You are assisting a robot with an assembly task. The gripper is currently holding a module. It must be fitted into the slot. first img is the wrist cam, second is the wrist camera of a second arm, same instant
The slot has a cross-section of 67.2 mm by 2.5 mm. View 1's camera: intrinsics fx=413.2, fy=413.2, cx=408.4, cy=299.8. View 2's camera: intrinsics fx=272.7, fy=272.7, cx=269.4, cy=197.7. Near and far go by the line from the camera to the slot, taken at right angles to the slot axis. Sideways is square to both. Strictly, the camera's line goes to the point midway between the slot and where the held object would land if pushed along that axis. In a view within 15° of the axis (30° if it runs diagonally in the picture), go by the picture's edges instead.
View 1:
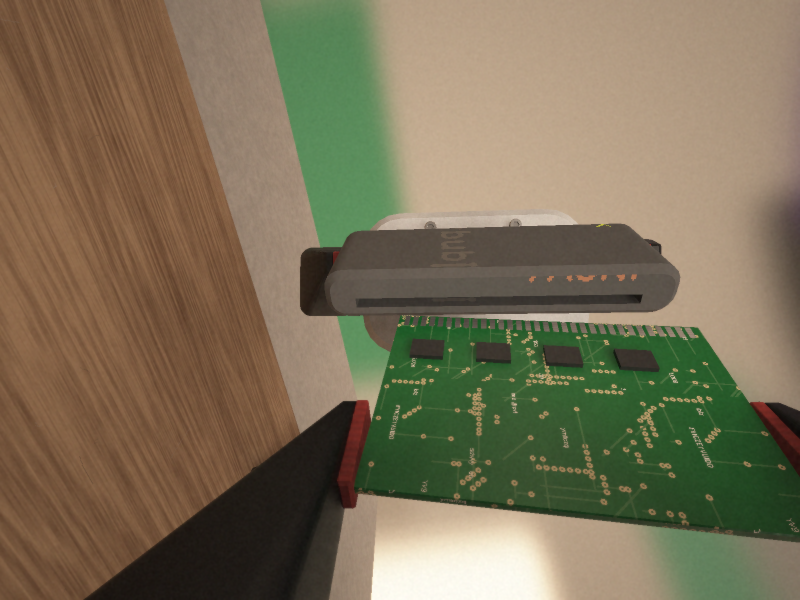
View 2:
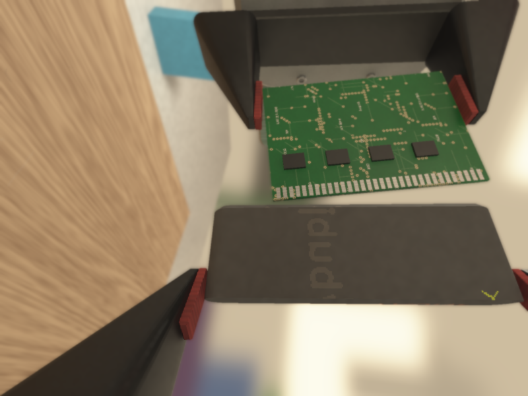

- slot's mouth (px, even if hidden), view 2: [345, 208]
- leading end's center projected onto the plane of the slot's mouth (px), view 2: [382, 202]
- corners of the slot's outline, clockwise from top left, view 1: [357, 298], [641, 294], [638, 303], [358, 307]
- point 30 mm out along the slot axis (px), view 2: [336, 133]
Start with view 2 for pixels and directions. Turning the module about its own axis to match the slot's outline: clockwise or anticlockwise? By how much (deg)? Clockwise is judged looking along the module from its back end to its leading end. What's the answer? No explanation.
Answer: 0.0°
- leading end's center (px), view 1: [540, 323]
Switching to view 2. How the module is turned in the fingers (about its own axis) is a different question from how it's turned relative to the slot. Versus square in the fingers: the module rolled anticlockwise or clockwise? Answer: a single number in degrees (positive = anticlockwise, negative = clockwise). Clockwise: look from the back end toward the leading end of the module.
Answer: 0.2
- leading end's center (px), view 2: [380, 191]
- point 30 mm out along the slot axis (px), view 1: [515, 387]
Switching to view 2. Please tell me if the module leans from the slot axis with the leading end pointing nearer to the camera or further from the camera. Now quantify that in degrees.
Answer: 5.3° further
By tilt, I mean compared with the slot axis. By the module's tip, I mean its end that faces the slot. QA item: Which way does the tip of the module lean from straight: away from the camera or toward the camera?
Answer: The tip leans 5.3° away from the camera.
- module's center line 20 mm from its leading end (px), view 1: [552, 386]
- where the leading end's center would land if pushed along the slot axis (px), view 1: [537, 314]
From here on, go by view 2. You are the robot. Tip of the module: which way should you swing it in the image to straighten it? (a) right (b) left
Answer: b
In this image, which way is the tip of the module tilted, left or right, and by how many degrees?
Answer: Right, 3.8 degrees
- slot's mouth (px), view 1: [495, 301]
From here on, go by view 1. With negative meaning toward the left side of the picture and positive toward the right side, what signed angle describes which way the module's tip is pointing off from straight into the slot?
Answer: +6.2°
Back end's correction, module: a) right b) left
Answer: a
